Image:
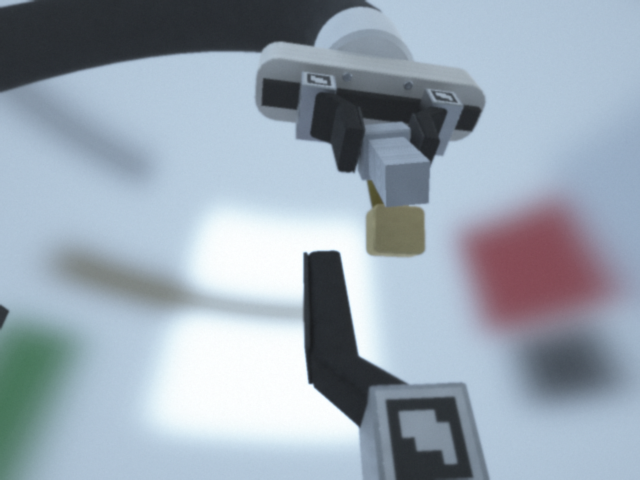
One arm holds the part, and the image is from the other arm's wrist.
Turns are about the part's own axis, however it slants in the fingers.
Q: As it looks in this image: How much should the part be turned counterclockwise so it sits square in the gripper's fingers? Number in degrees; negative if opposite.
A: -12
